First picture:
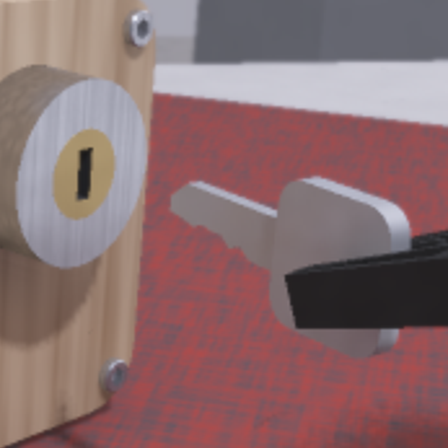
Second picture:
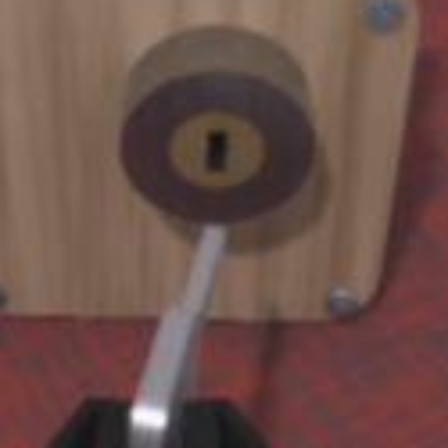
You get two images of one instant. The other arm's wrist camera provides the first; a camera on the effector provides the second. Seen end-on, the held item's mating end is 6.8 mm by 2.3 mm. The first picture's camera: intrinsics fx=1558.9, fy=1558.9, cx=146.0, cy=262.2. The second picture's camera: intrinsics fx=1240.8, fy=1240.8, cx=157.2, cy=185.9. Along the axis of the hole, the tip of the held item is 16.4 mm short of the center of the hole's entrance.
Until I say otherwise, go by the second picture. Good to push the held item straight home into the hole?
Not yet. Swing the held item's rear end 12° right, pivoting on its tip. Then guide it straight in.
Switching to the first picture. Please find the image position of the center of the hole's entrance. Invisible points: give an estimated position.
(84, 174)
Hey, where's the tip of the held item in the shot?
(177, 201)
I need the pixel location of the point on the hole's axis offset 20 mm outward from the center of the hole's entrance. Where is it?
(198, 207)
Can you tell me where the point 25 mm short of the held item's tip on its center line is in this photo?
(310, 255)
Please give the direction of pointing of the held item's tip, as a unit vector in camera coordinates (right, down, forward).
[-0.62, -0.29, 0.73]
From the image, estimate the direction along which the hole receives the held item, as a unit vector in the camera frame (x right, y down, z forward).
[-0.77, -0.25, 0.59]
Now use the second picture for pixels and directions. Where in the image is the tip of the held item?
(218, 233)
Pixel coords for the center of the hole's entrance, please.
(216, 151)
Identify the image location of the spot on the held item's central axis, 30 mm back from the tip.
(165, 416)
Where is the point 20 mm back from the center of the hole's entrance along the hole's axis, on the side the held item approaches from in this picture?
(218, 252)
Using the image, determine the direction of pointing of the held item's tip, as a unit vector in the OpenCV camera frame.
[0.23, -0.63, 0.74]
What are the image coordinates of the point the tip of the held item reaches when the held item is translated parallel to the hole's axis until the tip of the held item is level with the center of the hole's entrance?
(217, 151)
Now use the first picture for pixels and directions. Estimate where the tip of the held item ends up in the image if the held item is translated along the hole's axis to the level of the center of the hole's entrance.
(84, 175)
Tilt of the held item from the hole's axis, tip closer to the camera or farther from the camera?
Farther
